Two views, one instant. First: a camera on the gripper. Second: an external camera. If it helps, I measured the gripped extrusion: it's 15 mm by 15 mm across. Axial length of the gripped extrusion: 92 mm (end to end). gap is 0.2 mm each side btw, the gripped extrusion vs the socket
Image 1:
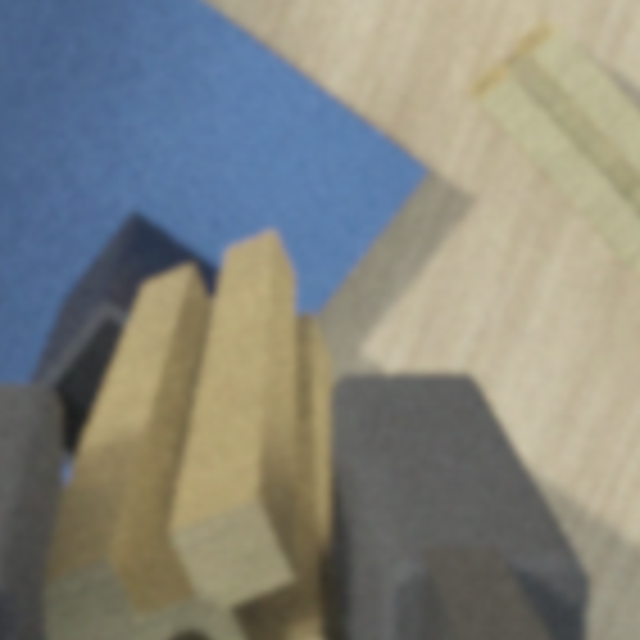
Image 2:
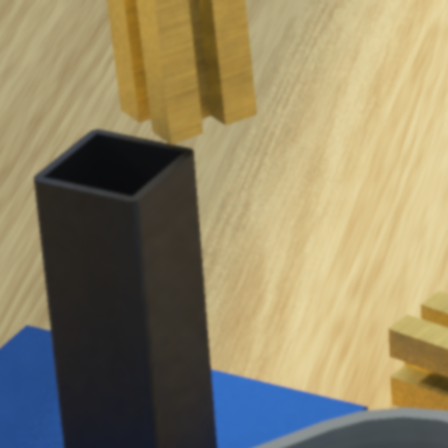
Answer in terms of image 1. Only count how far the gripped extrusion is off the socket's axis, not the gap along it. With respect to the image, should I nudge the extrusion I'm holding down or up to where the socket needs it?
down
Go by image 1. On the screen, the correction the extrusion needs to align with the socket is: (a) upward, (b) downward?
(b) downward
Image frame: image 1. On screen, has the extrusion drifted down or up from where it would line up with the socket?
Up
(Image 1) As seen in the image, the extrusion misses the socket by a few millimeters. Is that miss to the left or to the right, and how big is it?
To the right, 12.4 mm
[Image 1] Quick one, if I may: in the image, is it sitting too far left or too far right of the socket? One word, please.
right
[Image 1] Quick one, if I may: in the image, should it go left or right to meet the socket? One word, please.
left
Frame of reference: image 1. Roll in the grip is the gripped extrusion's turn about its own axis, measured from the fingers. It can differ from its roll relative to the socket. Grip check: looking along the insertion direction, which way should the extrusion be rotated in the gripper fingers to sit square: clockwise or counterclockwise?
Clockwise
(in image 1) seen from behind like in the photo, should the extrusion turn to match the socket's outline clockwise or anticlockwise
anticlockwise
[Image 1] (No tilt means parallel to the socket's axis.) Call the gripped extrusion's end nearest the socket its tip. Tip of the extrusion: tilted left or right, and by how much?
Right by 2°
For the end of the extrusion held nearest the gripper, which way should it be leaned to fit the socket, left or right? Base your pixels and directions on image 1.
right
